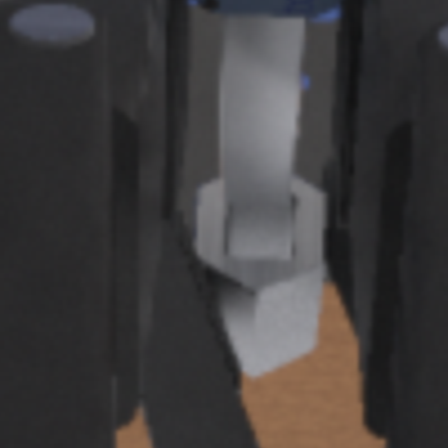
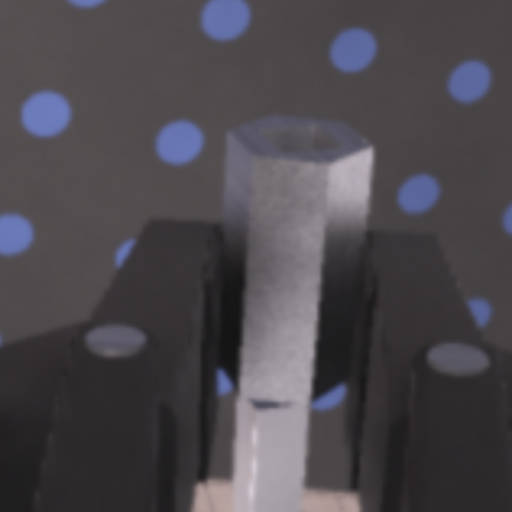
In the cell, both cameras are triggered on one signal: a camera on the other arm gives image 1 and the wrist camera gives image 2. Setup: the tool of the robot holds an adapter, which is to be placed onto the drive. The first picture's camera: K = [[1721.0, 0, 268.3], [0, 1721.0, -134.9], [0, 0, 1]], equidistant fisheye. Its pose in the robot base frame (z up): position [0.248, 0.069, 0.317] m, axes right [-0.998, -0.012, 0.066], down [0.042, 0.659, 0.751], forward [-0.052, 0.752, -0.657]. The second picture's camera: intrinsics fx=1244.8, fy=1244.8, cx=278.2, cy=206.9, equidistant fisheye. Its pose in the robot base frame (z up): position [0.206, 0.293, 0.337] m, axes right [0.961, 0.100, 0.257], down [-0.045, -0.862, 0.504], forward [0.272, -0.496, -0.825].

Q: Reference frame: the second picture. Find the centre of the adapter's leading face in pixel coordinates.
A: x=282, y=373
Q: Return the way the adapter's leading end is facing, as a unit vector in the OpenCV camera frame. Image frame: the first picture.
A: [0.02, -0.56, -0.83]
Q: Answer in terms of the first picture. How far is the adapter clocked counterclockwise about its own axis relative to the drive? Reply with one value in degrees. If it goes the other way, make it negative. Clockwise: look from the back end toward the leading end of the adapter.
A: 1
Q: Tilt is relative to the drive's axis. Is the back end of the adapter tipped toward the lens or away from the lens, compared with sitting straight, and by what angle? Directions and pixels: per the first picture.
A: Toward the lens, 3°
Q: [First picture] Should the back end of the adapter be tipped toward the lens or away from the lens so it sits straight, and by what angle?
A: Away from the lens, 3°
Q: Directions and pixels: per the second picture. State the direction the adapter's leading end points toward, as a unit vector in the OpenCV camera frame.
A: [-0.06, 0.92, 0.39]
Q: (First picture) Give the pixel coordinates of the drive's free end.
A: x=257, y=173
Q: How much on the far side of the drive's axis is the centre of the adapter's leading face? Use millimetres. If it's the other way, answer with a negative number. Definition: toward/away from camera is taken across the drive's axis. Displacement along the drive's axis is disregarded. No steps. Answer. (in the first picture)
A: -3
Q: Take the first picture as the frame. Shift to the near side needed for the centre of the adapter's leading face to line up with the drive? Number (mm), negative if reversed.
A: -3
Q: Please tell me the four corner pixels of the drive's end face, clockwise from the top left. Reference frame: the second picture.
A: x=236, y=383, x=289, y=376, x=310, y=402, x=256, y=410
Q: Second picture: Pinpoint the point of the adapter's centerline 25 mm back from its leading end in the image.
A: x=298, y=154
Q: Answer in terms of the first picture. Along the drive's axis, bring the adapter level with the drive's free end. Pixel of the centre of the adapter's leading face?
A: x=261, y=208
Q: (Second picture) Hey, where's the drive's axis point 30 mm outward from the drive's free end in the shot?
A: x=288, y=134
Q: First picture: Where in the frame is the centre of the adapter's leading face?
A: x=260, y=224
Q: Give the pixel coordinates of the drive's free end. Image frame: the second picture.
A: x=273, y=393
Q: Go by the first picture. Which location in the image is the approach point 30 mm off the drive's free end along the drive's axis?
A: x=252, y=271
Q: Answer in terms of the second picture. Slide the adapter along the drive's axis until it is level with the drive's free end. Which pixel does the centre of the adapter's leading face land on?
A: x=280, y=408
